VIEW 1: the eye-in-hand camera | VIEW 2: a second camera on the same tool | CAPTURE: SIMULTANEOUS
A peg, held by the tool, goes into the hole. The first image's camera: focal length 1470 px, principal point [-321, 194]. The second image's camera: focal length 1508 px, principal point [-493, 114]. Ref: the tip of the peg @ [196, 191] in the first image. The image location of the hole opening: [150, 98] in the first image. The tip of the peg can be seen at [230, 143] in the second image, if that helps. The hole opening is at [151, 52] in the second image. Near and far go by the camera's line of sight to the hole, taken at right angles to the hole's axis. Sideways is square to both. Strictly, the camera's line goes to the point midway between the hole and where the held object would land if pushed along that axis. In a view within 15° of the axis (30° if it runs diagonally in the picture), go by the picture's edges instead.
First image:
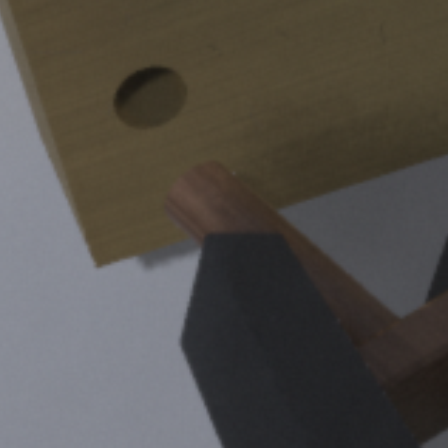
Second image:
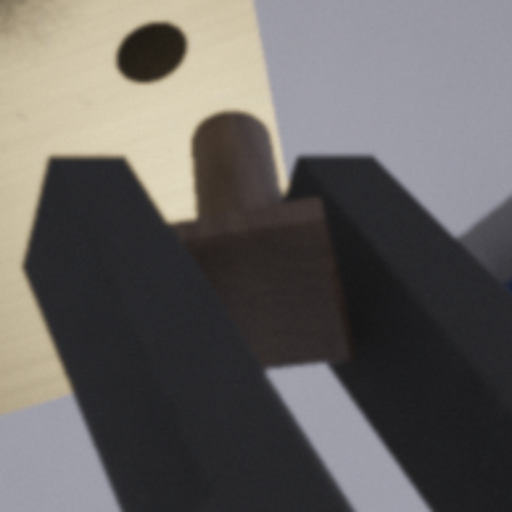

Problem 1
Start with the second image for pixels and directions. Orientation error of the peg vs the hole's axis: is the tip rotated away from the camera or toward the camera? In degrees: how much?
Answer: 18° away
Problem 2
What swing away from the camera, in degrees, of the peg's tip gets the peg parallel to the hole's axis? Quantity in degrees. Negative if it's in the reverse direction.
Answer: -18
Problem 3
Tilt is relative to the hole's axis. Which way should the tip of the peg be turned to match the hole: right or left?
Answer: Left
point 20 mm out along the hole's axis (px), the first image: [208, 199]
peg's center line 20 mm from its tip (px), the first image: [340, 322]
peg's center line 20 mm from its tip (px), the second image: [243, 242]
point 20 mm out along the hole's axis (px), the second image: [230, 152]
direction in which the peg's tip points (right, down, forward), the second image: [0.35, -0.40, 0.84]
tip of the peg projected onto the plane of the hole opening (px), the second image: [157, 52]
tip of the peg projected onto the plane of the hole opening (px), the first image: [144, 98]
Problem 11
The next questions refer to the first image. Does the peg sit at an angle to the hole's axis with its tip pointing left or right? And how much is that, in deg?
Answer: 15° left
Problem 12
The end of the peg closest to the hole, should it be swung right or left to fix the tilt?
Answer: It should be swung right.
